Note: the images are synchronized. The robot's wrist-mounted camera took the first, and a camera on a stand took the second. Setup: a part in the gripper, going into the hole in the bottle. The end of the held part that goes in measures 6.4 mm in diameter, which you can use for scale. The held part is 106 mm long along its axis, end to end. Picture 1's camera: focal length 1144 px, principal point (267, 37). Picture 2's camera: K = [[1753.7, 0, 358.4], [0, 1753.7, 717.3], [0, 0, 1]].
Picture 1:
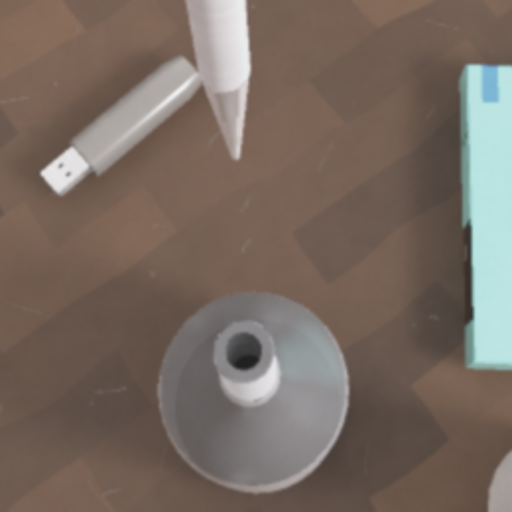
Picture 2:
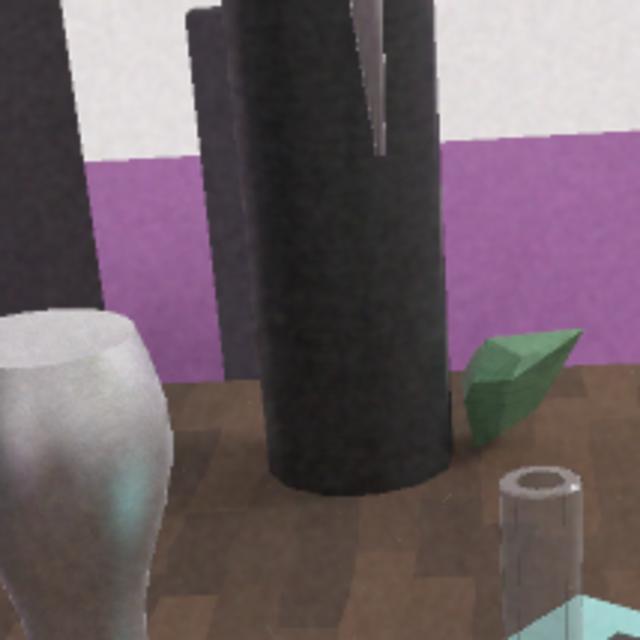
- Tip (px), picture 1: (235, 155)
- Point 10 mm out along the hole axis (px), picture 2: (538, 411)
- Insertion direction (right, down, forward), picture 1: [0.01, 0.38, 0.93]
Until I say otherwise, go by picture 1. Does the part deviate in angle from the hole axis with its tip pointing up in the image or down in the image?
Down
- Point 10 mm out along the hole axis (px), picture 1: (241, 343)
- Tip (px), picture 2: (381, 155)
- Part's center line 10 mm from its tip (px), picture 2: (373, 77)
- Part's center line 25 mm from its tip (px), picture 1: (227, 96)
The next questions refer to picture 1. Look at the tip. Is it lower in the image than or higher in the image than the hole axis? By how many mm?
24.7 mm higher
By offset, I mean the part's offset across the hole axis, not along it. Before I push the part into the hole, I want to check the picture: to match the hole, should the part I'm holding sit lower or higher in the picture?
lower
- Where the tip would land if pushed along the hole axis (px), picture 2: (399, 449)
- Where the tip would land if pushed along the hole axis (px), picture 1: (244, 218)
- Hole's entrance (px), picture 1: (243, 351)
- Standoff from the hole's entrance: 42.1 mm
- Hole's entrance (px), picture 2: (539, 480)
